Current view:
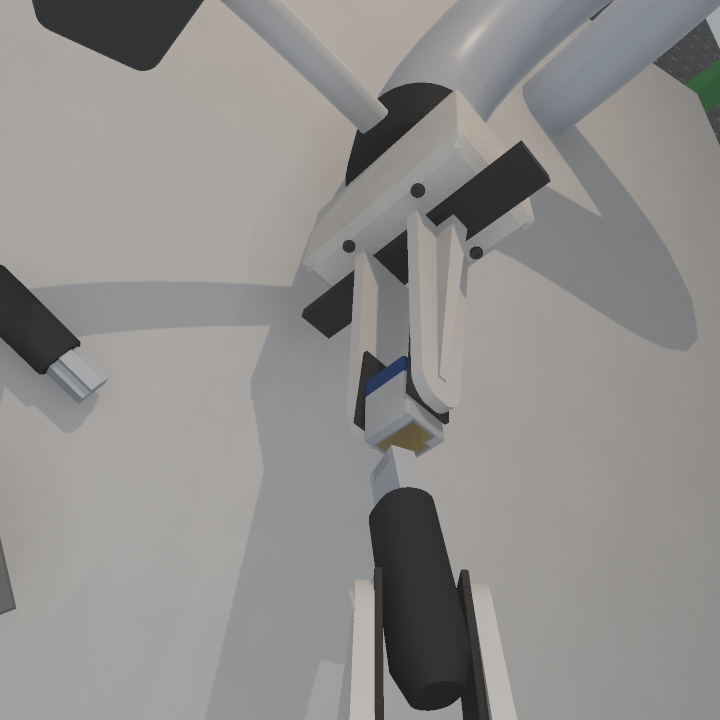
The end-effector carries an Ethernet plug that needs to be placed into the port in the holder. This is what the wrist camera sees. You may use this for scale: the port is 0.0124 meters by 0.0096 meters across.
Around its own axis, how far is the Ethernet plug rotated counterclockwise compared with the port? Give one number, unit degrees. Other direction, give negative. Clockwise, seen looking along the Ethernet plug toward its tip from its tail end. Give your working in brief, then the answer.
Across its tip, its midline runs from [376, 458] to [406, 467]
Matched to the port, that would run from [379, 454] to [403, 470]
So it's rolled about 19° counterclockwise
Answer: 19

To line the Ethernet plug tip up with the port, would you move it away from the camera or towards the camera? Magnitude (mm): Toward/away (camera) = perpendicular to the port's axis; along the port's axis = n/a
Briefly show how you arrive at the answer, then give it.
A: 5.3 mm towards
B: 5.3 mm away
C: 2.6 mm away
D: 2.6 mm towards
Tip at [391, 462], port at [404, 440]
Gap along the axis ≈ 5.0 mm
Pushed straight in, it lands at [391, 448]
Its miss has a component of 6.9 px away from the camera
Scale that way ≈ 2.69 px/mm
Offset = 6.9 / 2.69 = 2.6 mm
Answer: D

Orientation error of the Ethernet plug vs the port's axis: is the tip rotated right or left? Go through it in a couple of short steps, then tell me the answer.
Tip at [391, 462]
50 mm back along its center line: [430, 661]
If it were straight, that would be at [398, 667]
The difference has a component of 32.5 px right
At about 5.43 px/mm, that's 32.5 / 5.43 = 6.0 mm
Its tail end leans asin(6.0 / 50) = 7° that way, so its tip points left
Answer: left

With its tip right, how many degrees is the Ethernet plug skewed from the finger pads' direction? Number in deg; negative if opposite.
-7

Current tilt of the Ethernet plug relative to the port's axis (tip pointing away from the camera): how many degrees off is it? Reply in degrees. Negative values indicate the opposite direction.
1
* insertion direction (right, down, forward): [0.02, -0.62, 0.78]
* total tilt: 7 degrees
